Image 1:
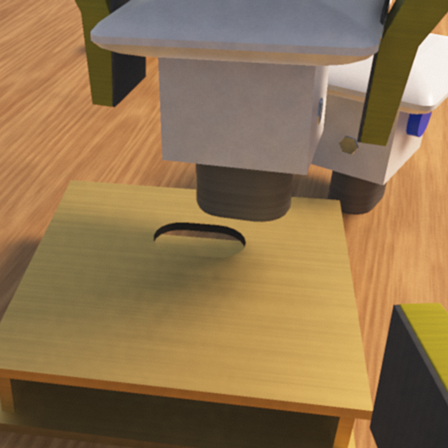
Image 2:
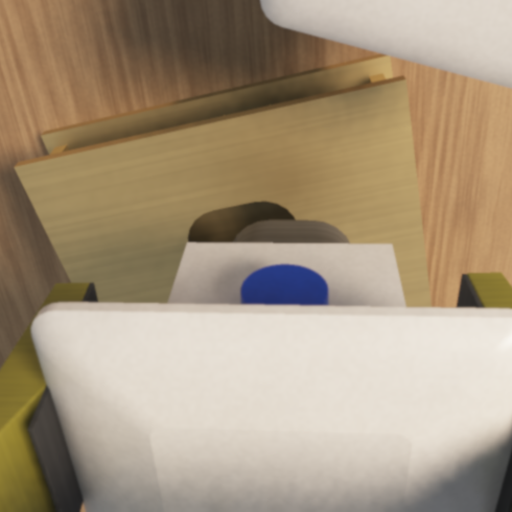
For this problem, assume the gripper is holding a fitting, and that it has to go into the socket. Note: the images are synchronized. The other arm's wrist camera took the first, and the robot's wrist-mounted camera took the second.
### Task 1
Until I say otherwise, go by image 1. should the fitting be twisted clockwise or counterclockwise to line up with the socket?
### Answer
counterclockwise
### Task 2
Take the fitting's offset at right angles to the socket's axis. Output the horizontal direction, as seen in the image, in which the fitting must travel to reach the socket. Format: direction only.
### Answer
left
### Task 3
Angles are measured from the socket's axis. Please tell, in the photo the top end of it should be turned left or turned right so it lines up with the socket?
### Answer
right
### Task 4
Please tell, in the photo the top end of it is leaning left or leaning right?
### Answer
left
